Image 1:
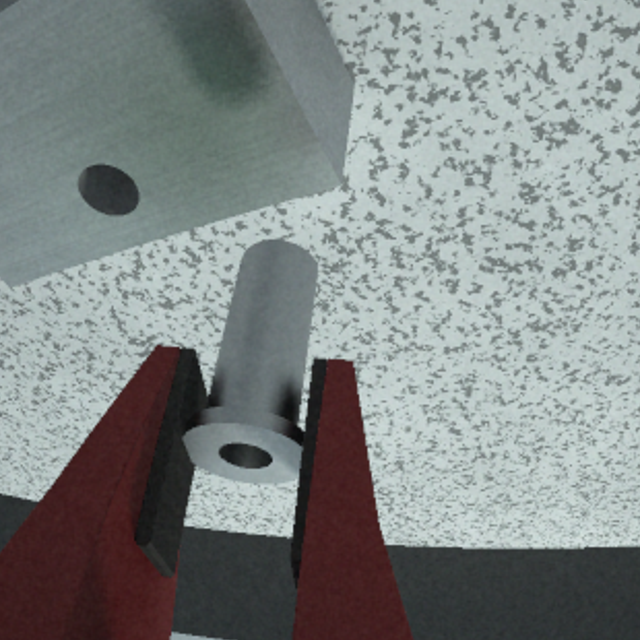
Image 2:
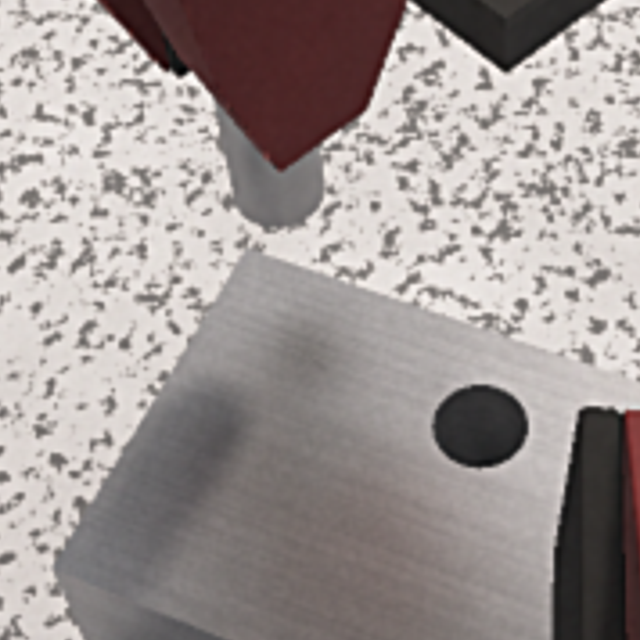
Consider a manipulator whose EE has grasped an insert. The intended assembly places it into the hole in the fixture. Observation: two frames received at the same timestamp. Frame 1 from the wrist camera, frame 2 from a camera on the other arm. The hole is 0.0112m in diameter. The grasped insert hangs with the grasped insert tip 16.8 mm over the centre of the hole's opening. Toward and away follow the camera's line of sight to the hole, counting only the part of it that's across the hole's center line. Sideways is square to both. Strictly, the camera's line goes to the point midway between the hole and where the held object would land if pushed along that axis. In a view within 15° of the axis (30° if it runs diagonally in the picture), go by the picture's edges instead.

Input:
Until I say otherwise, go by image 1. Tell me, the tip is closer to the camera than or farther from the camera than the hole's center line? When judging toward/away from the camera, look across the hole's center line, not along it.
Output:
Closer
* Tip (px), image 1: (279, 268)
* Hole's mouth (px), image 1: (108, 190)
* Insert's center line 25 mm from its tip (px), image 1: (250, 425)
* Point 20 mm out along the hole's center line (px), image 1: (65, 278)
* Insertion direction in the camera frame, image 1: [0.04, -0.74, 0.67]
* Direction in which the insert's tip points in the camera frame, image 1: [0.04, -0.74, 0.67]
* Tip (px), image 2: (279, 191)
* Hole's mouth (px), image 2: (480, 425)
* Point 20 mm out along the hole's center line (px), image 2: (476, 331)
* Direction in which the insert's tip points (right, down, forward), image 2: [0.03, 0.61, 0.79]
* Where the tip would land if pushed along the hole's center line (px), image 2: (293, 274)
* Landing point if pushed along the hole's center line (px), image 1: (295, 191)
